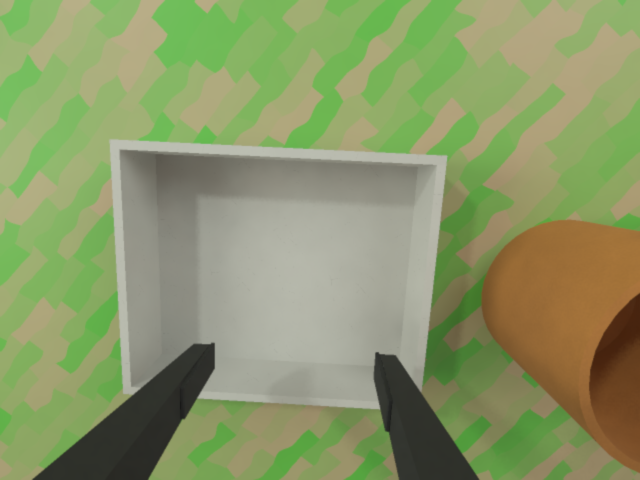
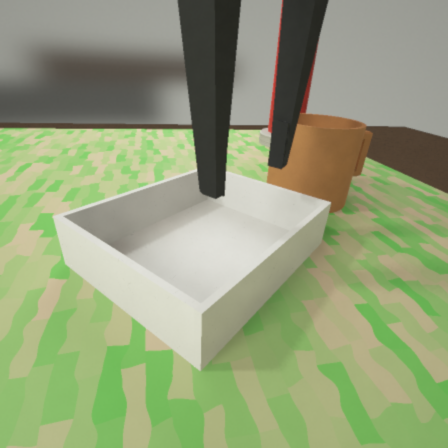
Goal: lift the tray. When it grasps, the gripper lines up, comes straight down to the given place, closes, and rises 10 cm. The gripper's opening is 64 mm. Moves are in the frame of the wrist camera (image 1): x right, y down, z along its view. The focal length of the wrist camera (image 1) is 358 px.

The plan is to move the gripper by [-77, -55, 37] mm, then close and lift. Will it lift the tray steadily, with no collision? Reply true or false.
true

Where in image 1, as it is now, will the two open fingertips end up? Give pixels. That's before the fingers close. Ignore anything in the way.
[84, 222] and [210, 229]
